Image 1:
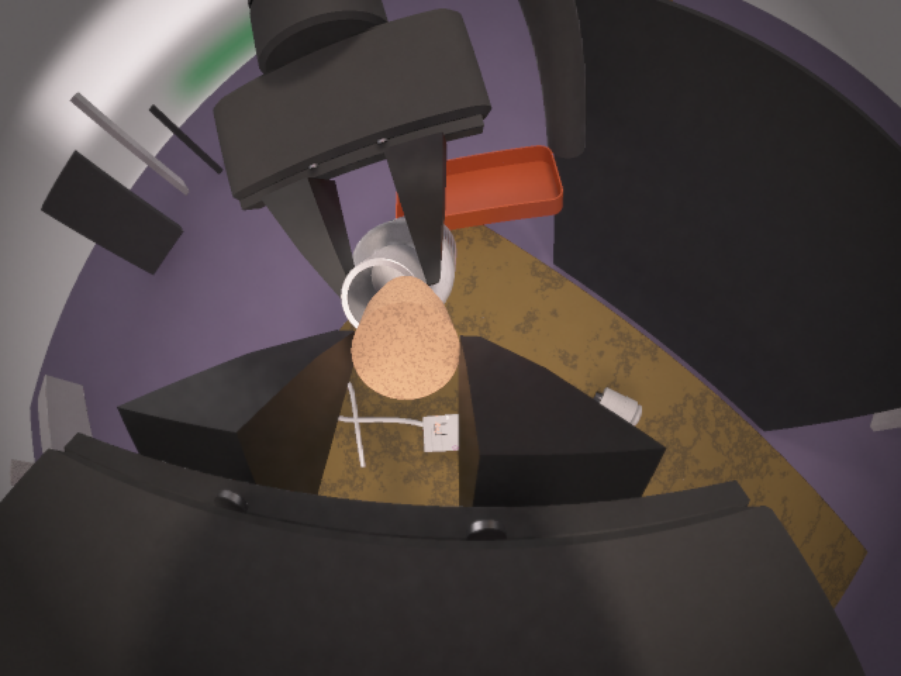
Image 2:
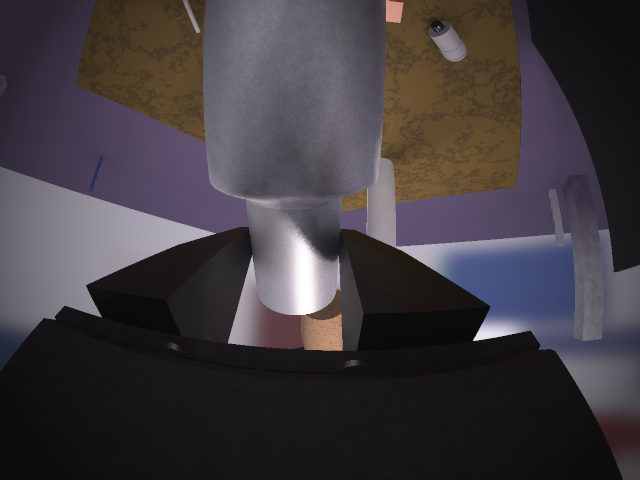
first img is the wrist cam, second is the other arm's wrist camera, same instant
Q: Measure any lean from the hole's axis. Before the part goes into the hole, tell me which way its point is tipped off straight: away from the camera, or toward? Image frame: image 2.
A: Toward
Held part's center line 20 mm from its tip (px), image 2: [327, 327]
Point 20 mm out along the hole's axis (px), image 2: [298, 318]
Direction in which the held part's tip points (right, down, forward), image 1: [-0.11, -0.42, 0.90]
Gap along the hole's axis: 0.0098 m
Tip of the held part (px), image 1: [405, 303]
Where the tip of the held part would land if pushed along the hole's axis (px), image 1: [409, 296]
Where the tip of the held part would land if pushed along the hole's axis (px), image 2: [324, 286]
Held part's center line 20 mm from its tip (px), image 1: [405, 321]
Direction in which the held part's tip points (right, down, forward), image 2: [-0.11, -0.84, -0.53]
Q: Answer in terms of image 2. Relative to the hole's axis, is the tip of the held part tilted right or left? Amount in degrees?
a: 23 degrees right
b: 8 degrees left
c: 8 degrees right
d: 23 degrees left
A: b
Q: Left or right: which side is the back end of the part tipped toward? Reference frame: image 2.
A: Right
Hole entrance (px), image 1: [380, 300]
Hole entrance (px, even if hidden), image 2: [296, 288]
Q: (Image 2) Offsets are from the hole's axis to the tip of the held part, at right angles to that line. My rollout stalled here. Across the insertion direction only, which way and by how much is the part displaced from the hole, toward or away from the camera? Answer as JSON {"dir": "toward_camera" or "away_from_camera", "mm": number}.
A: {"dir": "away_from_camera", "mm": 1.0}
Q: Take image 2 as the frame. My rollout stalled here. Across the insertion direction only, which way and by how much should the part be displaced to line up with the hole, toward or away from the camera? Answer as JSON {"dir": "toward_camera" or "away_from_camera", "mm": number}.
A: {"dir": "toward_camera", "mm": 1.0}
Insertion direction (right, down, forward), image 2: [0.02, -0.88, -0.47]
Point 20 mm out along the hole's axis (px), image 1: [369, 315]
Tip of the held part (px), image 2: [323, 302]
